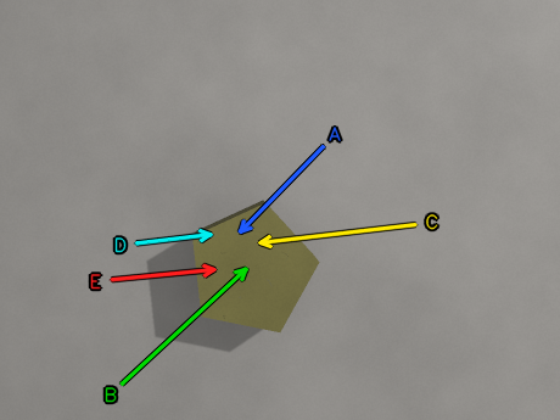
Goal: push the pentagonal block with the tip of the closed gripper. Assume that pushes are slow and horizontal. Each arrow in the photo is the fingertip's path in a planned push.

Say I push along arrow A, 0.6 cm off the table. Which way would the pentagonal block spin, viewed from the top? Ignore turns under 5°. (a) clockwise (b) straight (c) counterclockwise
c
